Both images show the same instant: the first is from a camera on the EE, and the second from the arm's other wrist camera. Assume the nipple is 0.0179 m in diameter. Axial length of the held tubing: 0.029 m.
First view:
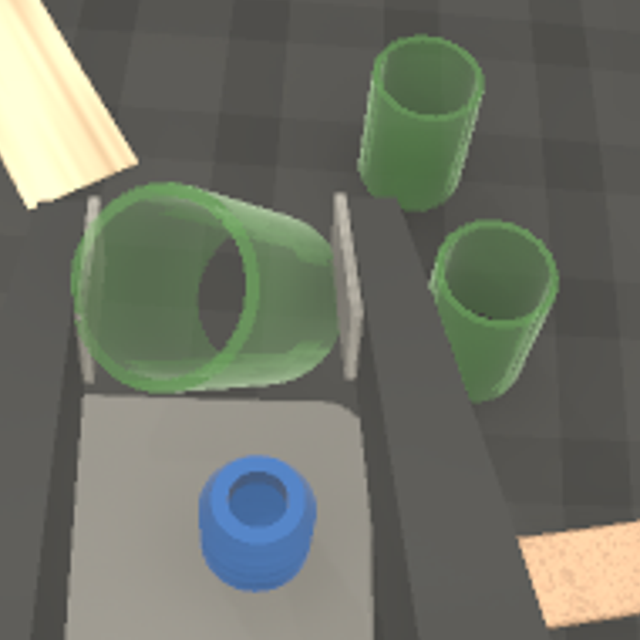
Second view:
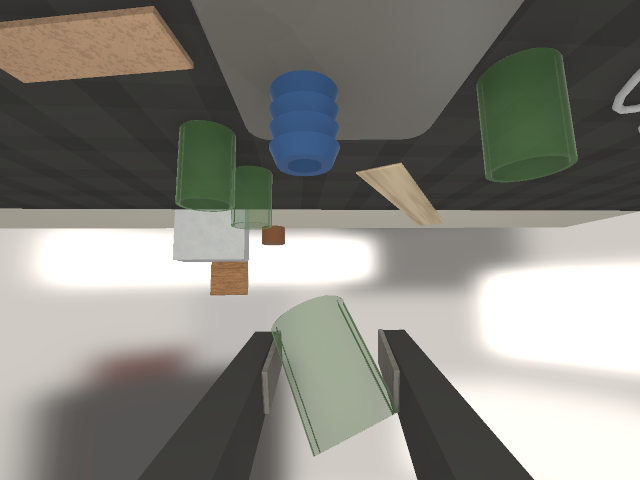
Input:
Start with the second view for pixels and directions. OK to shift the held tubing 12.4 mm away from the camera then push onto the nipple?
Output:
No. That move goes the wrong way. Tilt the held tubing's back end 21° left and 28° away from the camera, pivoting on its leading end. Shift the held tubing 12.4 mm towards the camera. Then push it straight on.
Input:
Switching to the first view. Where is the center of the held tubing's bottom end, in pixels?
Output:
(265, 298)
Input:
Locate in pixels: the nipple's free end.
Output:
(258, 499)
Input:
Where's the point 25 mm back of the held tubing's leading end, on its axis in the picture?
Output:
(179, 289)
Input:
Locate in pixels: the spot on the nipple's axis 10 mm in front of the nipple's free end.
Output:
(259, 475)
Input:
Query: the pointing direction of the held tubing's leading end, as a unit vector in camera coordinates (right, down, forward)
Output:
[0.37, 0.12, 0.92]
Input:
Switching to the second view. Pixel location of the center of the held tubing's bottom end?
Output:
(308, 316)
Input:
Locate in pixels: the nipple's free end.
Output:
(304, 166)
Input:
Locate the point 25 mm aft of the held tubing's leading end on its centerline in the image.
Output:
(348, 412)
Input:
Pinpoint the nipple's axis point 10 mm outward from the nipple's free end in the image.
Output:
(305, 204)
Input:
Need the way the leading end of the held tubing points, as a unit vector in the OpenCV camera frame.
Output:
[-0.39, -0.74, 0.54]
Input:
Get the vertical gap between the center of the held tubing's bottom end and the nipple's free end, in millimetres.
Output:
38.1 mm
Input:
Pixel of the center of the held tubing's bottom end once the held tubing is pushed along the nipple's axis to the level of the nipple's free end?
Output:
(306, 182)
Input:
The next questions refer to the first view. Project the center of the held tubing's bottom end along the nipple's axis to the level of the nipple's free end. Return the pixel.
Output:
(258, 422)
